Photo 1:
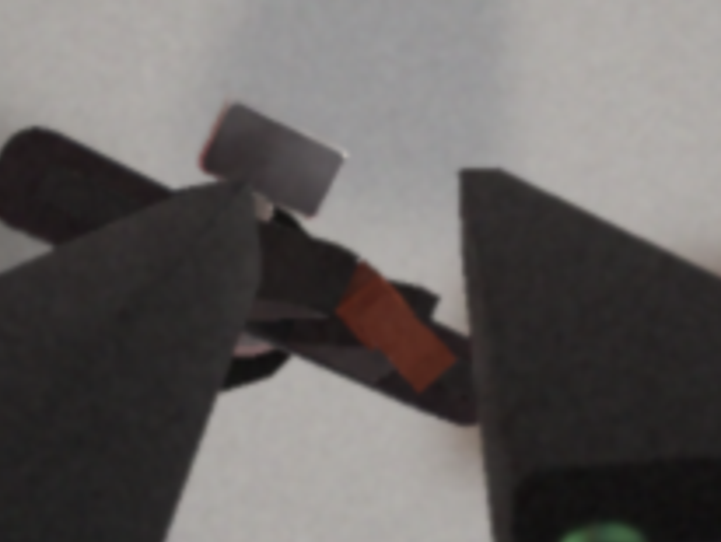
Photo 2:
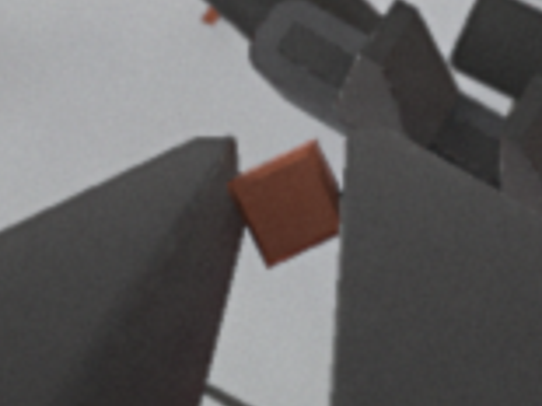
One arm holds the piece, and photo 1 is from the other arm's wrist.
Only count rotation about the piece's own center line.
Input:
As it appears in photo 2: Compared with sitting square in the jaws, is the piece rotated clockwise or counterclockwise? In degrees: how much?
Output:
22° counterclockwise

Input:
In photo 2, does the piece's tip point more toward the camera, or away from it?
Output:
Away

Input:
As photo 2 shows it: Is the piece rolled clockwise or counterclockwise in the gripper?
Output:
Counterclockwise

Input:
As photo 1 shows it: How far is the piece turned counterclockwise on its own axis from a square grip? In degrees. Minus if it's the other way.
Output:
-22

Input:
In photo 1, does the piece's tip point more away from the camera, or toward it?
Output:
Toward
